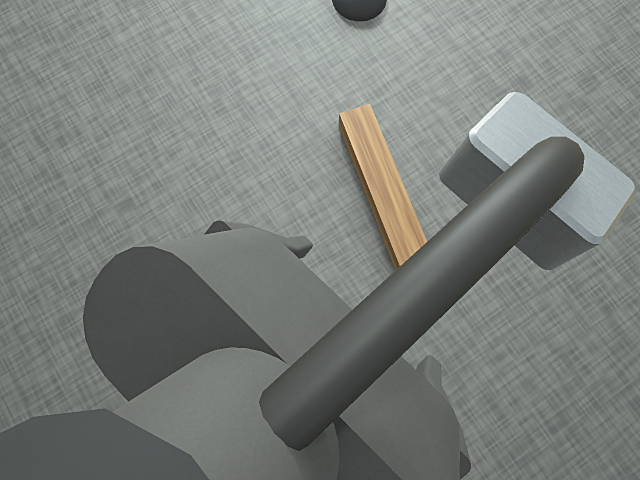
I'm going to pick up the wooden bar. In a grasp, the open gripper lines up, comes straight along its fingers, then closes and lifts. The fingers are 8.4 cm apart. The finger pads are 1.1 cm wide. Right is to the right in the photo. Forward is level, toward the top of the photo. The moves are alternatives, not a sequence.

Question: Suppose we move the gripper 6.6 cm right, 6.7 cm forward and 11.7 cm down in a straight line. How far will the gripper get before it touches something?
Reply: About 13.3 cm

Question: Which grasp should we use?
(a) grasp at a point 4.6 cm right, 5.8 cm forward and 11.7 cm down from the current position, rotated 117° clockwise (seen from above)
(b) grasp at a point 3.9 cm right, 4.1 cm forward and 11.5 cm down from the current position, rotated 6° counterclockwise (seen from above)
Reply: (a)

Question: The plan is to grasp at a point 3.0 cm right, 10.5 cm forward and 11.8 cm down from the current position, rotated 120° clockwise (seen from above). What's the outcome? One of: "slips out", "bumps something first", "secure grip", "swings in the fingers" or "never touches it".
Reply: secure grip

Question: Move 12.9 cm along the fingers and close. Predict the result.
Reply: It slips out as the fingers close.

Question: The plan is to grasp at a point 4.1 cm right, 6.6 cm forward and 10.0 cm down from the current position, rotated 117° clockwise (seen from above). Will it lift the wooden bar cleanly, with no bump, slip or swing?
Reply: No
